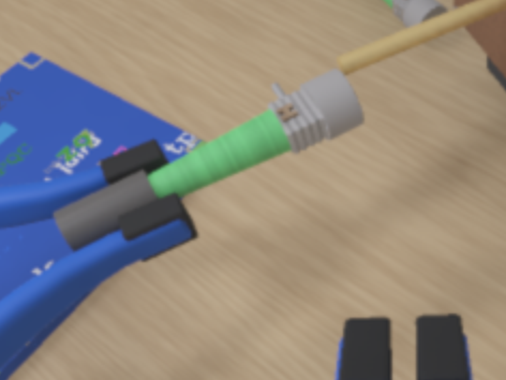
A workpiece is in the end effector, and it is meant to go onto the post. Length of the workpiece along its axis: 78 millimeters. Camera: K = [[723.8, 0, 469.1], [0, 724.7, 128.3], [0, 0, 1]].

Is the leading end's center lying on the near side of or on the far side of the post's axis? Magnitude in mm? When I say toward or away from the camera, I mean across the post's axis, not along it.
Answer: Can't tell exactly from this view: somewhere between 0.0 mm and 14.0 mm to the far side. I'd look again from closer, or from another side.
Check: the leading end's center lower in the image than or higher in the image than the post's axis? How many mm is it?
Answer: Lower, 8.5 mm
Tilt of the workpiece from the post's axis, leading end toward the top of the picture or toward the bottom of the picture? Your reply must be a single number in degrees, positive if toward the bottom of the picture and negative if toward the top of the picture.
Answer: -3
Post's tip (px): (340, 66)
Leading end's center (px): (349, 96)
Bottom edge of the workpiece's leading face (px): (362, 124)
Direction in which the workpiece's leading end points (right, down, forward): [0.83, -0.44, 0.34]
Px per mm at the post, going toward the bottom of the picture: 3.7
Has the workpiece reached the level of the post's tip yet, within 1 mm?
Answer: Yes
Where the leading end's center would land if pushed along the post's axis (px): (351, 95)
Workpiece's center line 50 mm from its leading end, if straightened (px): (173, 171)
